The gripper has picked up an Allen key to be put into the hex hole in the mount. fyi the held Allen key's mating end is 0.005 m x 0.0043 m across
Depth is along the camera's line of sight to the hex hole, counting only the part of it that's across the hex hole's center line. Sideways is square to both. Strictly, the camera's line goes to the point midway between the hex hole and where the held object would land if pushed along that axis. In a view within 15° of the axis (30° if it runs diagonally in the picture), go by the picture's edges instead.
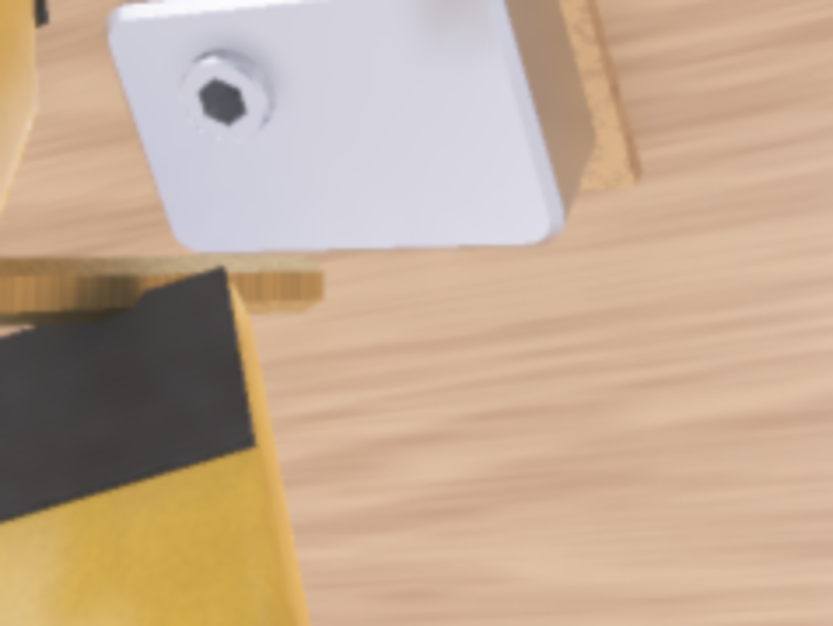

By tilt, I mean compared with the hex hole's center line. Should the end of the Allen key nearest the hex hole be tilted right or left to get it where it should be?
left
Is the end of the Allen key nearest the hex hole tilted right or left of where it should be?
right
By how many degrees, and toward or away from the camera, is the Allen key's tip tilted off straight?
18 degrees, away from the camera.
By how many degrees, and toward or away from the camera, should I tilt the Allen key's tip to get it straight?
18 degrees, toward the camera.
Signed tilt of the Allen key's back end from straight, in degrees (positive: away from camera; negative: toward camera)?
-18°
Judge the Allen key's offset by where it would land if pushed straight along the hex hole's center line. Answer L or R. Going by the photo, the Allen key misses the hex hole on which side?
R
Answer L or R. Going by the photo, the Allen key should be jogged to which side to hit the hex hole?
L
